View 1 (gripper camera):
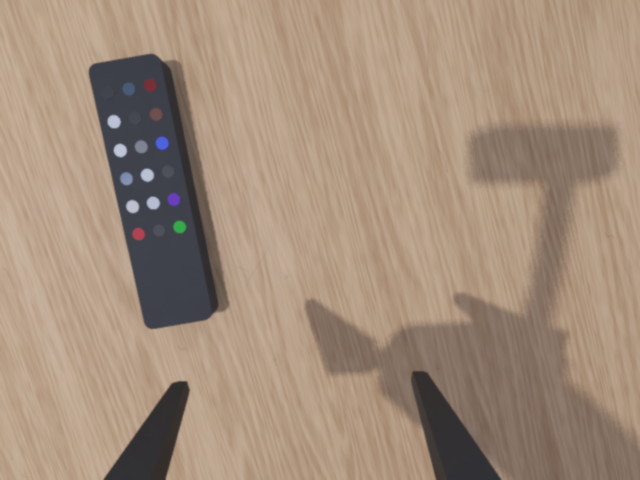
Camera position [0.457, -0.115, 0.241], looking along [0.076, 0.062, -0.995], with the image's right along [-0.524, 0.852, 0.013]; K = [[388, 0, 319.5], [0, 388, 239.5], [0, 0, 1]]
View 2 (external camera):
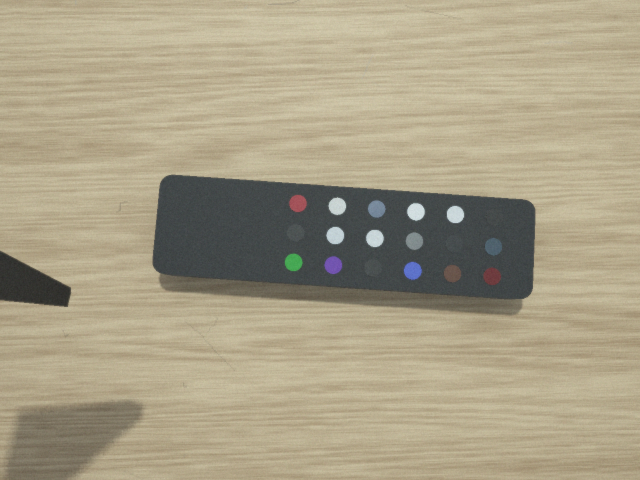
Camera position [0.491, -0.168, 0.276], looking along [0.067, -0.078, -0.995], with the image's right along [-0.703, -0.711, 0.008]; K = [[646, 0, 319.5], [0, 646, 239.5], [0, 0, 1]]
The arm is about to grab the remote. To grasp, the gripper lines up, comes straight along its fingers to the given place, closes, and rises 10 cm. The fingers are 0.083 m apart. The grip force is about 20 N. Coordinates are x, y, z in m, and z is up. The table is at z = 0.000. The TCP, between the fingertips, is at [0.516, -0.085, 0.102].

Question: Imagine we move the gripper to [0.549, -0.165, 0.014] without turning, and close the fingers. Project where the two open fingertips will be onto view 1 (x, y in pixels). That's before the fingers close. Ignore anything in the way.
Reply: [91, 293] and [231, 288]

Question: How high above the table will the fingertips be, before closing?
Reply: 0.014 m

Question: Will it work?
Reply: Yes.
